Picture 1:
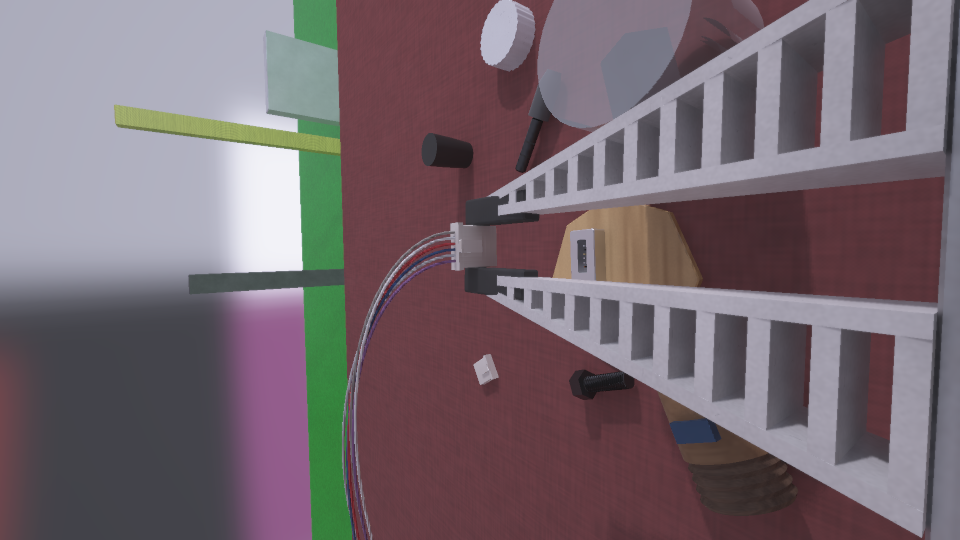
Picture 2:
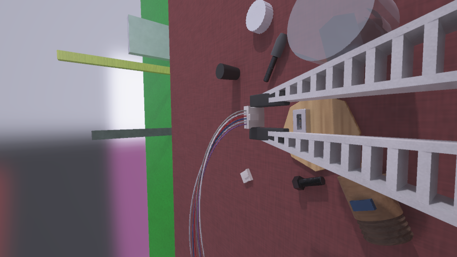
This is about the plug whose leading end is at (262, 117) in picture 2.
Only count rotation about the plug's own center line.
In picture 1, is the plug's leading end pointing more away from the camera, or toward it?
Away

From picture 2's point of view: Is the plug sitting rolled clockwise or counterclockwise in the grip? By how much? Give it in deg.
1° counterclockwise
